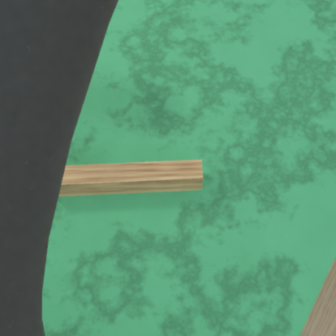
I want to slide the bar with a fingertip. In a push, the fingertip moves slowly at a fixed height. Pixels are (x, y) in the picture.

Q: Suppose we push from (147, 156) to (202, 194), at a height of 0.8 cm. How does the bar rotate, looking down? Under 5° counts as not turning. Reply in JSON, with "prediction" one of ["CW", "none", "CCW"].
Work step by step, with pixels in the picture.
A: In the picture, it goes mostly right.
The center of mass is at (127, 178).
The push's line passes above the center of mass.
Pushing right, above the center of mass, turns it clockwise.
Answer: {"prediction": "CW"}
